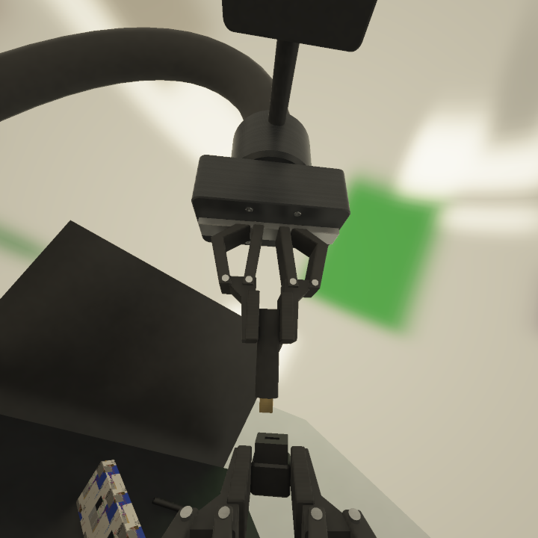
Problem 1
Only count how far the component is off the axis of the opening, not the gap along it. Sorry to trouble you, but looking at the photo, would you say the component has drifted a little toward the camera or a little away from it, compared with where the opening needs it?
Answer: away
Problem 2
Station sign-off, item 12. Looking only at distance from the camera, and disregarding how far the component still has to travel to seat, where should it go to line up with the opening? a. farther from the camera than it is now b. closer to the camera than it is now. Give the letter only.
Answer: b
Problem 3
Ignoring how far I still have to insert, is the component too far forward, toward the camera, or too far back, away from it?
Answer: It's too far back.
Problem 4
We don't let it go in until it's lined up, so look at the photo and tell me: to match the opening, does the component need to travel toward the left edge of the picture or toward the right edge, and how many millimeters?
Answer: Toward the right edge, 4 mm
